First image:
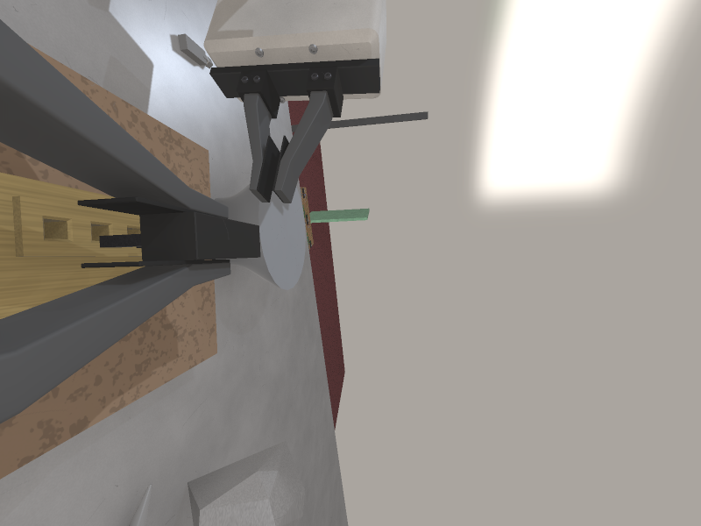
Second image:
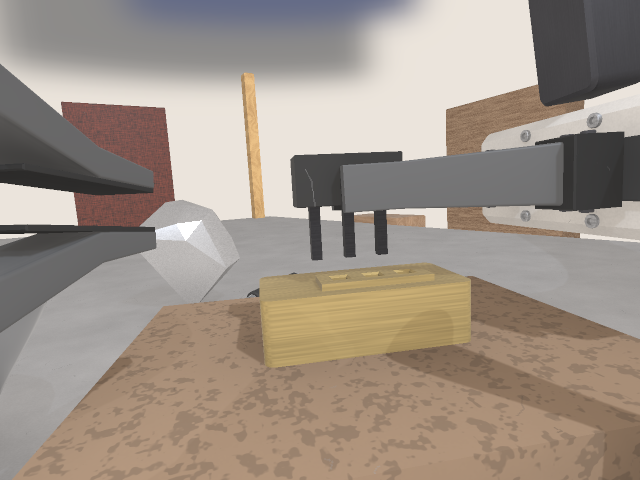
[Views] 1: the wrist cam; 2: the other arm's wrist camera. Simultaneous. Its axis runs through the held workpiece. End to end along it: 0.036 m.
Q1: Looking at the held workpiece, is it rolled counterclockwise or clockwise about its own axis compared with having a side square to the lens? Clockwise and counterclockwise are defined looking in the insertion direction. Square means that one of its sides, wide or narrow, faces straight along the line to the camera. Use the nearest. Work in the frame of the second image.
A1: counterclockwise

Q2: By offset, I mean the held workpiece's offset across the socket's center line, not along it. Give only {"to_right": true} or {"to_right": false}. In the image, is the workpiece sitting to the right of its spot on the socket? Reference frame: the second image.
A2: {"to_right": false}

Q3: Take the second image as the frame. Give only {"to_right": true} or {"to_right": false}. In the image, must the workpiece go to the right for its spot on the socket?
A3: {"to_right": true}

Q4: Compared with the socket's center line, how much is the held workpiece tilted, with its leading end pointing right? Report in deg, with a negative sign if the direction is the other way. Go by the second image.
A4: 0

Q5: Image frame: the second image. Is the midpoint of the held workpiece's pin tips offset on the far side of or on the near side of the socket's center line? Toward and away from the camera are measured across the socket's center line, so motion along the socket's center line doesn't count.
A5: far side

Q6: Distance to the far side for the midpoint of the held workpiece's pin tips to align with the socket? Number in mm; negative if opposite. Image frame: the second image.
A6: -1.4
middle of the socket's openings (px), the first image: [102, 232]
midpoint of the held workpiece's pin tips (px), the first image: [140, 243]
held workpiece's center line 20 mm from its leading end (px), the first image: [192, 241]
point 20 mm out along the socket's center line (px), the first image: [156, 230]
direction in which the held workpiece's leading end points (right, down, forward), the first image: [-0.99, 0.03, 0.13]
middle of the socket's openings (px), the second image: [372, 274]
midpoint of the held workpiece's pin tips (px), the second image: [349, 256]
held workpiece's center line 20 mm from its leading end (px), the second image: [347, 200]
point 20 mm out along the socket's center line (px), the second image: [370, 218]
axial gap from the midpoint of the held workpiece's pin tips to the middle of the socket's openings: 6.5 mm
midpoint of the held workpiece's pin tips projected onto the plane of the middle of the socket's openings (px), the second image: [350, 274]
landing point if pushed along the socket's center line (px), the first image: [124, 243]

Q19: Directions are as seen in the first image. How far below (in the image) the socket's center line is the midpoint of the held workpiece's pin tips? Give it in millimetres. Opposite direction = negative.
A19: 4.1

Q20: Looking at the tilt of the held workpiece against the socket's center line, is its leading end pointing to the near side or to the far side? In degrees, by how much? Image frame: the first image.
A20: 0°
